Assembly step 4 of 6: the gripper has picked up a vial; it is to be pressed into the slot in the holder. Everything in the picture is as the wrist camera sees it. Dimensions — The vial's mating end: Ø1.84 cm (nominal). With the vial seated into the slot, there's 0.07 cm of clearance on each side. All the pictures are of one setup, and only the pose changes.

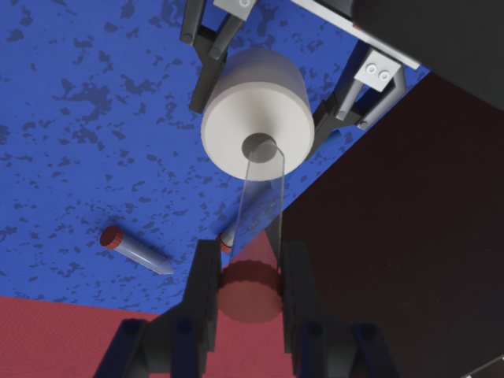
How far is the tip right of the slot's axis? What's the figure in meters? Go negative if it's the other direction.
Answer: 0.005
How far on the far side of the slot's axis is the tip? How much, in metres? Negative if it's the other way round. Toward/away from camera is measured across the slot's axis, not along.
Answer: -0.003
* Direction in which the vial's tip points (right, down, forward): [0.10, -0.59, 0.80]
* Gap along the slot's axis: 0.001 m

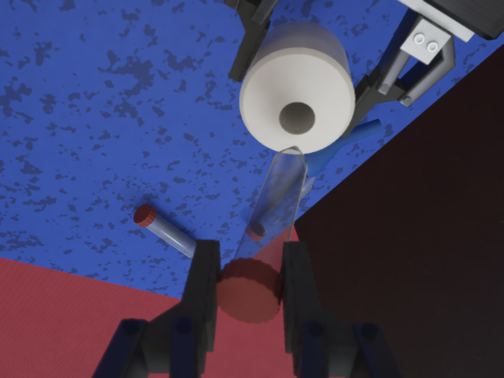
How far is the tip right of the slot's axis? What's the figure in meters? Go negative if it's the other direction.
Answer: 0.000
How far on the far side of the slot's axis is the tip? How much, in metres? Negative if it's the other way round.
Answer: 0.013
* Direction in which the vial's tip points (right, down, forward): [0.24, -0.55, 0.80]
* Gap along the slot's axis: 0.010 m

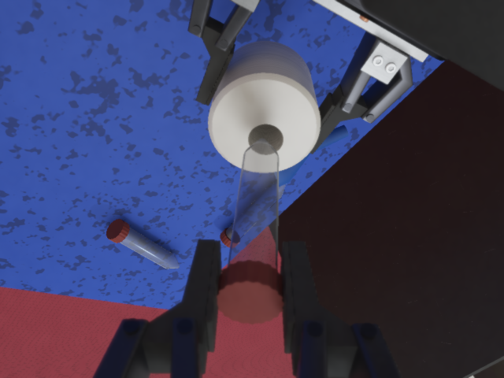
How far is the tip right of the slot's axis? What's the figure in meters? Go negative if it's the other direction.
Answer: -0.002
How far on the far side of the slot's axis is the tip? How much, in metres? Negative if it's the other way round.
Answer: -0.001
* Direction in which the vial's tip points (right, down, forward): [0.06, -0.60, 0.80]
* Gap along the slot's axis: 0.005 m

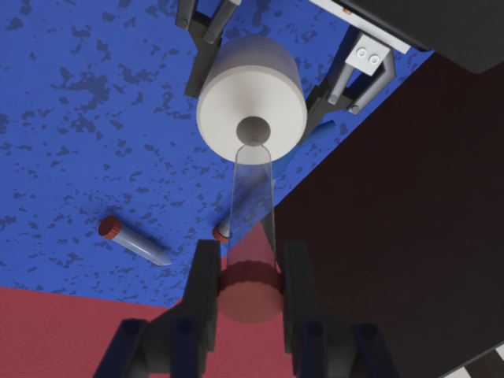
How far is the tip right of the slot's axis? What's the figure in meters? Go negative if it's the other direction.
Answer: 0.000
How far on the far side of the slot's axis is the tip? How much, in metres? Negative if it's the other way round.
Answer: 0.000
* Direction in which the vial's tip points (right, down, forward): [0.01, -0.60, 0.80]
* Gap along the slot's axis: 0.011 m

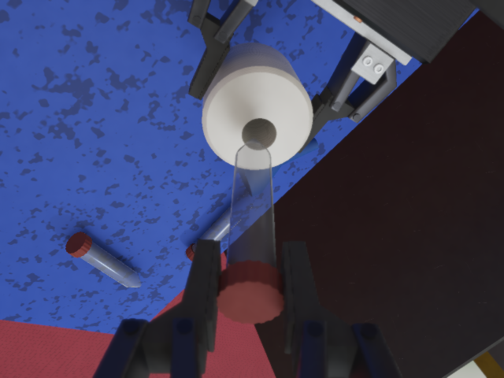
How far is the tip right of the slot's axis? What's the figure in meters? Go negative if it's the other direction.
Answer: -0.004
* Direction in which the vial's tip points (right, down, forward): [0.01, -0.60, 0.80]
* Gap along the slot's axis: 0.007 m

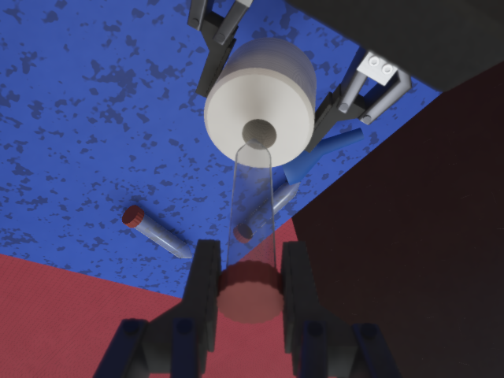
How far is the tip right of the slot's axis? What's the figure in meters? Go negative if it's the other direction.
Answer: -0.002
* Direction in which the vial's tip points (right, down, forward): [0.01, -0.60, 0.80]
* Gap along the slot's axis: 0.009 m

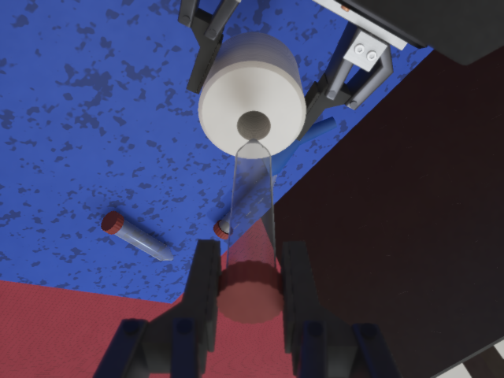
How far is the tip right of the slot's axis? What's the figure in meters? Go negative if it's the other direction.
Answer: 0.000
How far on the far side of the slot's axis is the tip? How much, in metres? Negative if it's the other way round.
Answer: 0.000
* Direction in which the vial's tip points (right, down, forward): [0.01, -0.60, 0.80]
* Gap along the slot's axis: 0.018 m

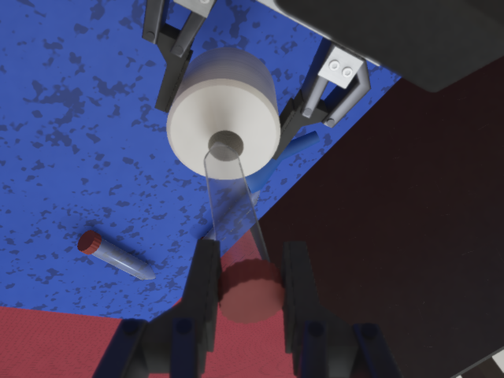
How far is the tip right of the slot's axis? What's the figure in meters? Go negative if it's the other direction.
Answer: -0.004
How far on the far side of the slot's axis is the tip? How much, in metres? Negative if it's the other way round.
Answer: -0.001
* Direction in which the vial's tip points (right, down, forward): [-0.18, -0.58, 0.80]
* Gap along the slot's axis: 0.002 m
